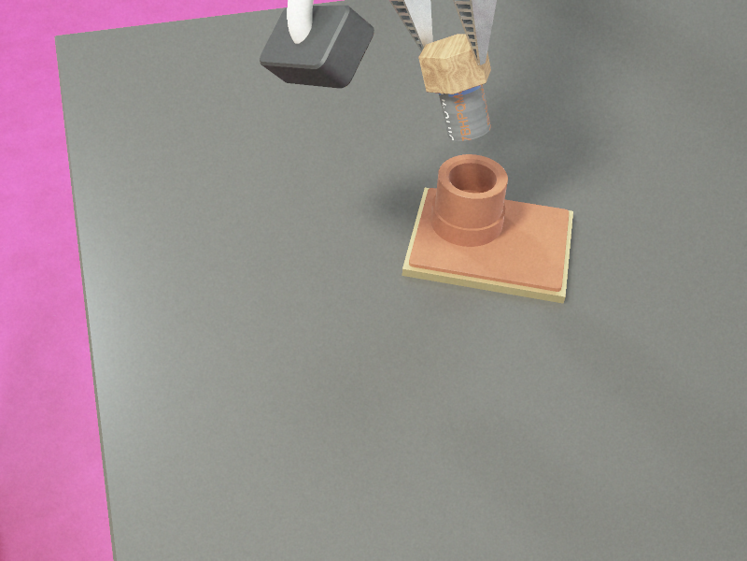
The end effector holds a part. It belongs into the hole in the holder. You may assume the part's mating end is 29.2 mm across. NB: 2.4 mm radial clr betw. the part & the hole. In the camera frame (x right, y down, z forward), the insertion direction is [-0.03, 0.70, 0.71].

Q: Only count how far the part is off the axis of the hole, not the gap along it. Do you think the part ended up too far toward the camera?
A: Yes
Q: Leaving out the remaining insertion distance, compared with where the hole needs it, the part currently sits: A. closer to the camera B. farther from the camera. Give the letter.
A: A
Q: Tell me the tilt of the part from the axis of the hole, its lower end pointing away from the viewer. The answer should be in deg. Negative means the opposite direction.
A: -12.6
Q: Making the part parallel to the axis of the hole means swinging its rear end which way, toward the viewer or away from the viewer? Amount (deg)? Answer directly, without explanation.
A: Toward, 12.6 deg
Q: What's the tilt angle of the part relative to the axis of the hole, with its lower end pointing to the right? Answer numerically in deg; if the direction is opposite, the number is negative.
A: 17.7
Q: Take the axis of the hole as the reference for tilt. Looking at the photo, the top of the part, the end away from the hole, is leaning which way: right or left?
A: left
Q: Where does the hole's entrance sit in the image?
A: (473, 175)
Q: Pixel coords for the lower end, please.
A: (469, 131)
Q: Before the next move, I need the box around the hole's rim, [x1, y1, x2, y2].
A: [449, 160, 497, 191]
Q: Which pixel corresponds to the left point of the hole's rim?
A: (449, 172)
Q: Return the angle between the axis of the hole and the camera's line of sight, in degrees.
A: 51.5 deg
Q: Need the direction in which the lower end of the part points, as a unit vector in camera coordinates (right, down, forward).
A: [0.24, 0.84, 0.49]
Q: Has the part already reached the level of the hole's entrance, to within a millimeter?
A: No
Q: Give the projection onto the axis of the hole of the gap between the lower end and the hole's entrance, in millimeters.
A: 44 mm
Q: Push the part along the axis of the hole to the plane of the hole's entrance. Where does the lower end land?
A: (462, 182)
